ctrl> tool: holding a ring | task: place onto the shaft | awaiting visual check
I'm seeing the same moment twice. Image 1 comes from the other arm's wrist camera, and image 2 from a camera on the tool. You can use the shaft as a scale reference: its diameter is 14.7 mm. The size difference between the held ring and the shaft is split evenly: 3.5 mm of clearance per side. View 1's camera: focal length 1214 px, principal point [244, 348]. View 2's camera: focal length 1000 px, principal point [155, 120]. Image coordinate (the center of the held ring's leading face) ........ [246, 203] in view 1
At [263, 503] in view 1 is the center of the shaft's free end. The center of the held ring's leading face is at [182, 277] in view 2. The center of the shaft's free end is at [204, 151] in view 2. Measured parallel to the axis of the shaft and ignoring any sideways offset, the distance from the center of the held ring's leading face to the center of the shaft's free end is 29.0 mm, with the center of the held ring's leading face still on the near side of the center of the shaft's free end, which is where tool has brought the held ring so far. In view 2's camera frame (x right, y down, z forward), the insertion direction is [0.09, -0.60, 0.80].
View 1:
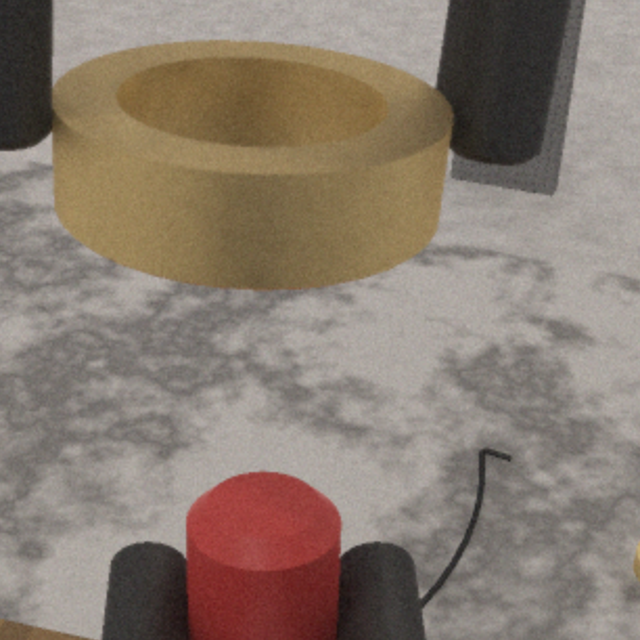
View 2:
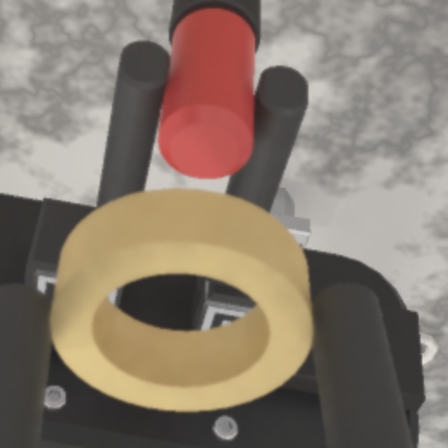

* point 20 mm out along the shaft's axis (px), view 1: [265, 311]
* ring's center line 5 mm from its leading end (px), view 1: [249, 146]
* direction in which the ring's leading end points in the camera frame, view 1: [-0.05, 0.86, 0.50]
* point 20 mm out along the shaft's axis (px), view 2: [196, 242]
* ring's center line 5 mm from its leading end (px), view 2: [181, 307]
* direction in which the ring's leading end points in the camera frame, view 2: [0.05, -0.63, 0.77]
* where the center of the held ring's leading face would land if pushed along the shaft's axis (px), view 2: [196, 138]
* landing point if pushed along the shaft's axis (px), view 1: [246, 490]
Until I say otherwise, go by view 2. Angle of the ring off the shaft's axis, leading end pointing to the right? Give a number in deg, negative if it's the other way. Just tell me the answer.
-2
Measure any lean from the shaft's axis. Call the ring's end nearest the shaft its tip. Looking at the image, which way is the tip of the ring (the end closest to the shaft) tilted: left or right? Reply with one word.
left
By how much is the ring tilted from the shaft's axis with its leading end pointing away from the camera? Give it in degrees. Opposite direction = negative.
-2
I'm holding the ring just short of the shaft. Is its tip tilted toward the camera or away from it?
Toward the camera.
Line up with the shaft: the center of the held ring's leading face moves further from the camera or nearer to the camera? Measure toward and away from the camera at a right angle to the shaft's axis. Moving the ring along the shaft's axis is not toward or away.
further
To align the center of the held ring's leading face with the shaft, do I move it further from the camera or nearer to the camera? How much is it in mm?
further, 2.3 mm
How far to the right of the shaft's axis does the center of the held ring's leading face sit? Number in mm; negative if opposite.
-1.4
